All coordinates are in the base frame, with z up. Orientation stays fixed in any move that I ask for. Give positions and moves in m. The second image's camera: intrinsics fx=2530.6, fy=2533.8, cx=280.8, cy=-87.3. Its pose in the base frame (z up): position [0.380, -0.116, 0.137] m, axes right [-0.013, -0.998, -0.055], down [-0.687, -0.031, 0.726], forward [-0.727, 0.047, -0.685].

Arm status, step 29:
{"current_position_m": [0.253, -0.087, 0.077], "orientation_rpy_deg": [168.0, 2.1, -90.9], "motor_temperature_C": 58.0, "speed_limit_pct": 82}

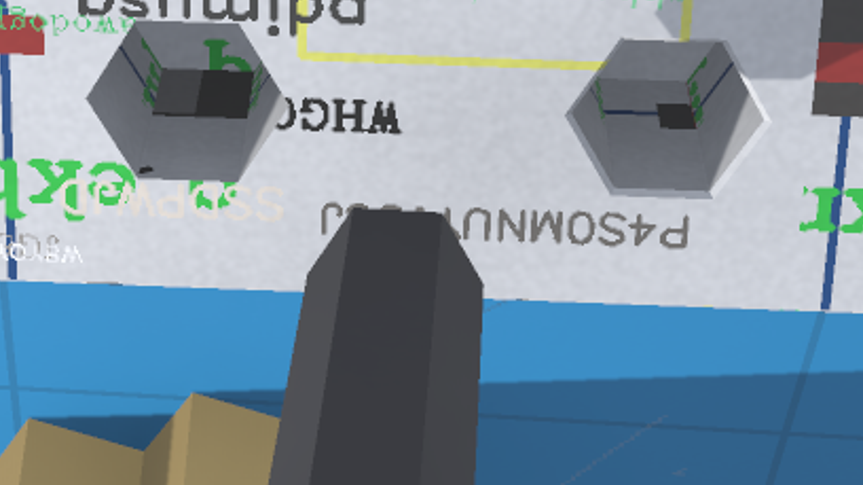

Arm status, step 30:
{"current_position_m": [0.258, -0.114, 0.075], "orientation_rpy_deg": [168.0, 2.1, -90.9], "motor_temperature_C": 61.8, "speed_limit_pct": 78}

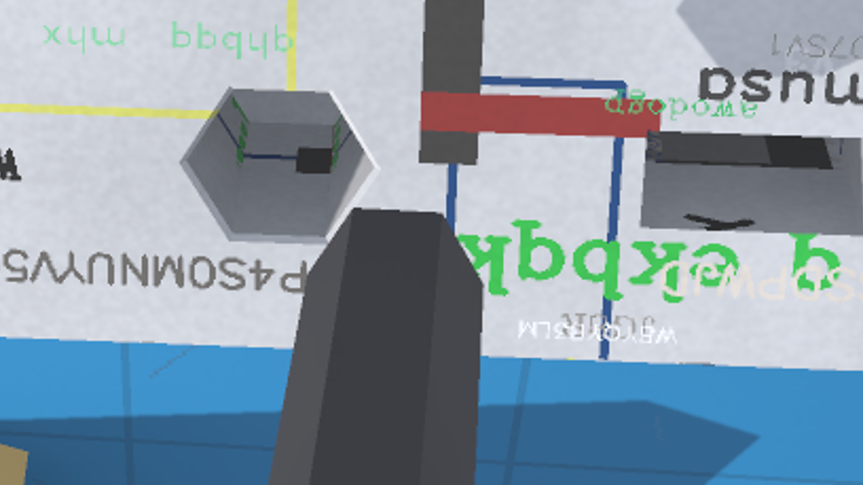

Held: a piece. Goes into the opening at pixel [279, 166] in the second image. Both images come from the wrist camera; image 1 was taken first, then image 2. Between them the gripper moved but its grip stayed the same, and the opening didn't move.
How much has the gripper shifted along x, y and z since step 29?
[0.005, -0.027, -0.002]
